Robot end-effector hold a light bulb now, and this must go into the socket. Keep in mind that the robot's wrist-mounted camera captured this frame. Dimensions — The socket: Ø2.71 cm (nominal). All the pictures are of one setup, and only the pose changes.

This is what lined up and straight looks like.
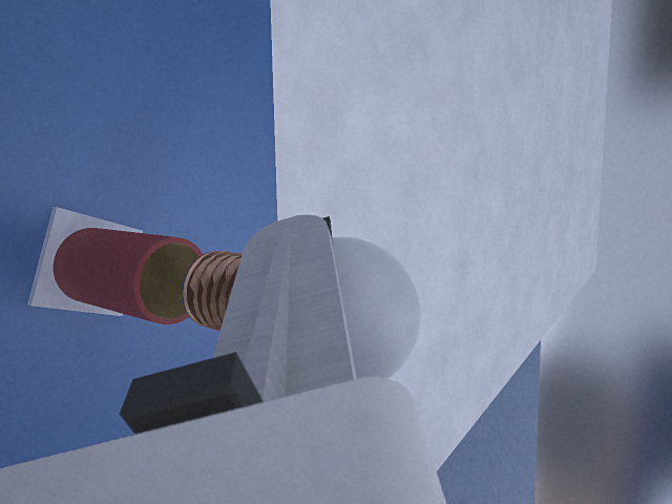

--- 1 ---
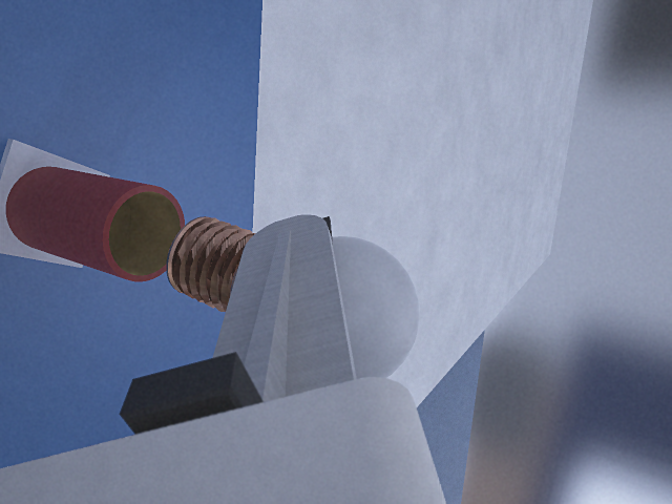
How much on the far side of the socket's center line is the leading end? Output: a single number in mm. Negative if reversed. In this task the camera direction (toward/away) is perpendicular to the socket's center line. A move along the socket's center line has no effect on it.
6.8
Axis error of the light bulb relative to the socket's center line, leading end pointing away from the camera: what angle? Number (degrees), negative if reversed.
-7
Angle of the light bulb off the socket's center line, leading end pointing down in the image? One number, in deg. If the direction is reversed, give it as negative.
-5
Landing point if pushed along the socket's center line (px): (161, 245)

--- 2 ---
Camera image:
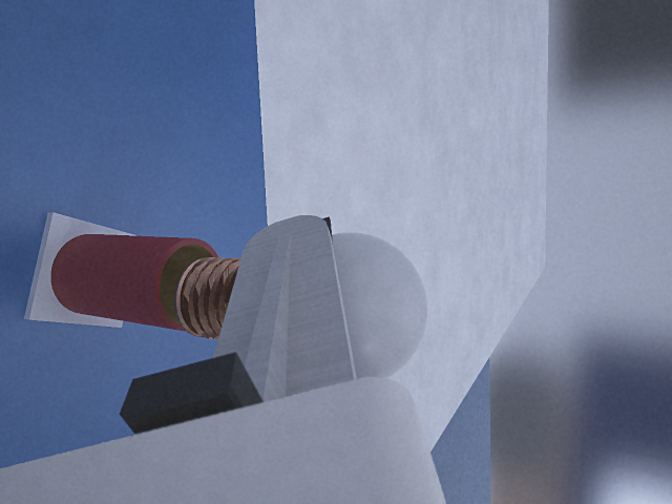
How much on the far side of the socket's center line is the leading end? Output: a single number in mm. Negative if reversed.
-3.4
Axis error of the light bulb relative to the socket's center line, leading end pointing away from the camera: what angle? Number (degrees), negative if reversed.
-2
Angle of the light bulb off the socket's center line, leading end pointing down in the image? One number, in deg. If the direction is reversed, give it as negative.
2
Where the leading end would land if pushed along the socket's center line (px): (182, 294)

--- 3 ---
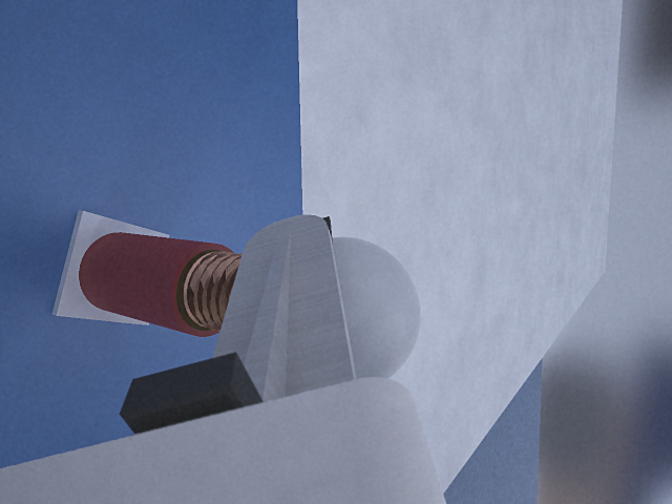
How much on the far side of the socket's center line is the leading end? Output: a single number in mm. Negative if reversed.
0.3
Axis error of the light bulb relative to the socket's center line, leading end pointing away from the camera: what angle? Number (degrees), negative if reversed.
0
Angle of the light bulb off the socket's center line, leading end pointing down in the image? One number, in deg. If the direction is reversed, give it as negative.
0
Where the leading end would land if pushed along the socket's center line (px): (211, 288)

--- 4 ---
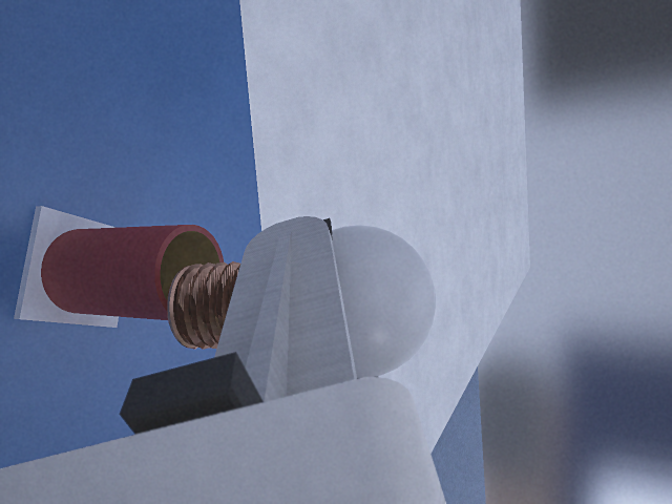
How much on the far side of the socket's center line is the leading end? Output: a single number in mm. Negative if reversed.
-5.4
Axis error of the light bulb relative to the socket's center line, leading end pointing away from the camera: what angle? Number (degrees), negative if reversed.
-11
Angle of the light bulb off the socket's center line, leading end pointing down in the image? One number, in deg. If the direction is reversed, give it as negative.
4
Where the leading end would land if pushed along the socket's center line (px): (178, 305)

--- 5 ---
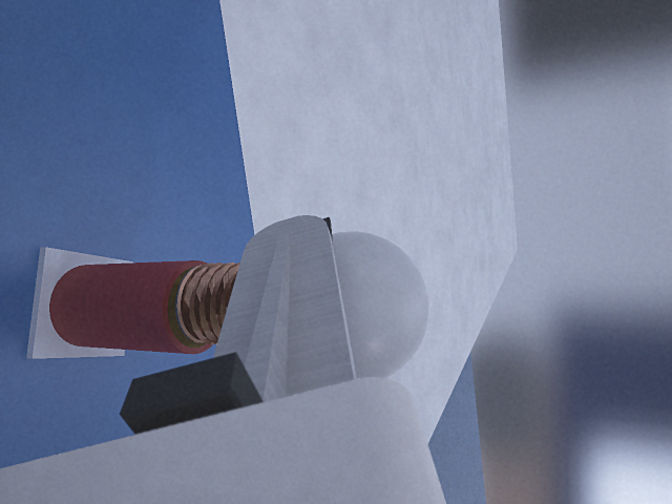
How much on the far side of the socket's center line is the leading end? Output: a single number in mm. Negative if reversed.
-5.1
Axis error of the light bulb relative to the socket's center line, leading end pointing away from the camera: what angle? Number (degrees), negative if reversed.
0
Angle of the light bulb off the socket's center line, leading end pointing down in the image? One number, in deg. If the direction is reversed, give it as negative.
-1
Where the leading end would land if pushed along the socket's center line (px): (186, 303)

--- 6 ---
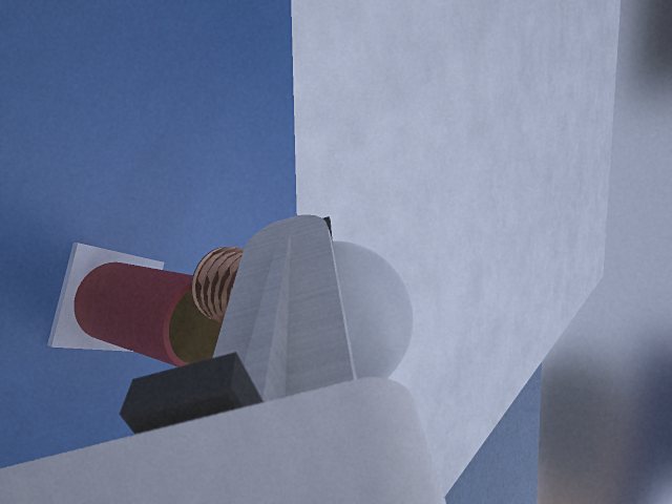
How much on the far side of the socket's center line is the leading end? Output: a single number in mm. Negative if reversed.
1.6
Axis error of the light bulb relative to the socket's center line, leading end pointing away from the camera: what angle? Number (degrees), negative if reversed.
7
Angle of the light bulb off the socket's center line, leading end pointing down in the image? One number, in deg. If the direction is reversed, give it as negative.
-5
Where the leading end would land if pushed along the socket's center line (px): (217, 281)

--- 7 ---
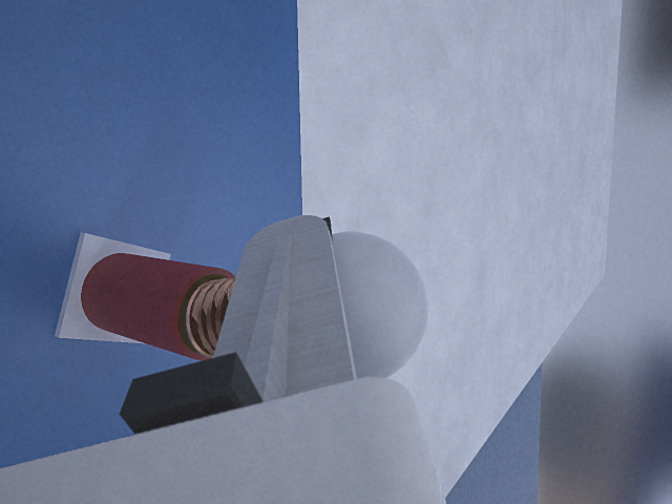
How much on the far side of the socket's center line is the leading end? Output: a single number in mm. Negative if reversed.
-1.3
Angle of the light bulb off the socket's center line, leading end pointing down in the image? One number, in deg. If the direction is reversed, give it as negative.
13
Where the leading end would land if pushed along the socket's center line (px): (207, 318)
